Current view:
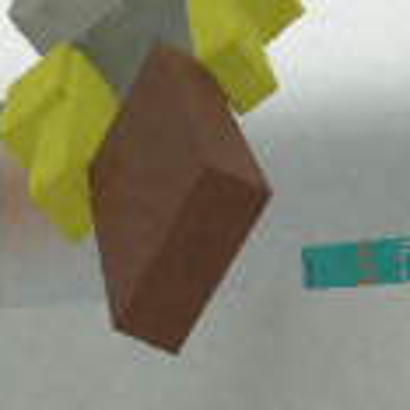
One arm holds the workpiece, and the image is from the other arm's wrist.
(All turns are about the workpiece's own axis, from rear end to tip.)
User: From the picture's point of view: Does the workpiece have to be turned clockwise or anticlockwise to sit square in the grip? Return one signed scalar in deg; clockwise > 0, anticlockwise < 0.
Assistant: 23
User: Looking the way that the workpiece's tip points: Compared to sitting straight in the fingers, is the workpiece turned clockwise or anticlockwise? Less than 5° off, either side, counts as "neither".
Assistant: clockwise
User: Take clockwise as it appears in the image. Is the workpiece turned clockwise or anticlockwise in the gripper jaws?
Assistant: anticlockwise
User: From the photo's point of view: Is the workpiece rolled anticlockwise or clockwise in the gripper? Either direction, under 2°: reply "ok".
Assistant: anticlockwise
